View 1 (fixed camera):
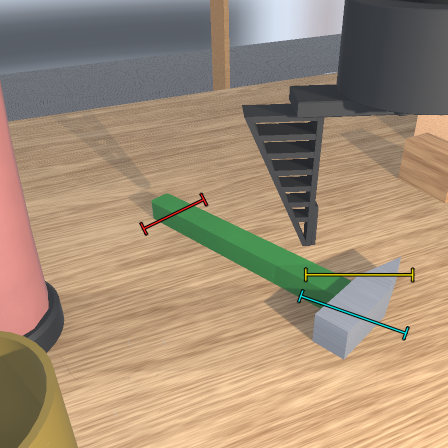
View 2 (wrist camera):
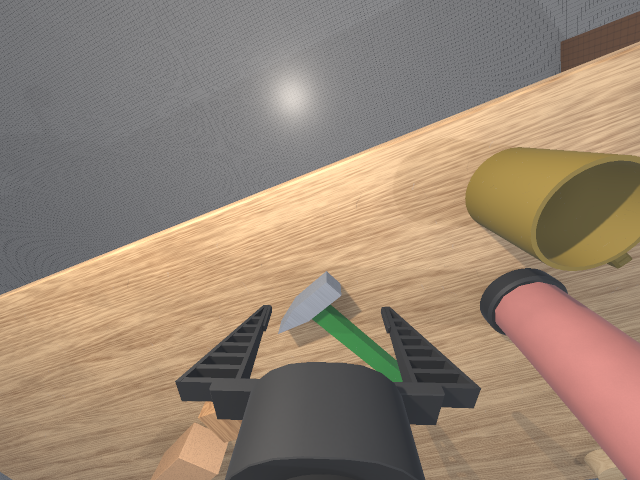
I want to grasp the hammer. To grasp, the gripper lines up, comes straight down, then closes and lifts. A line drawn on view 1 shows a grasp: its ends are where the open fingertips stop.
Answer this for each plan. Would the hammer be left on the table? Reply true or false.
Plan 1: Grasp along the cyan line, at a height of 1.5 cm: false
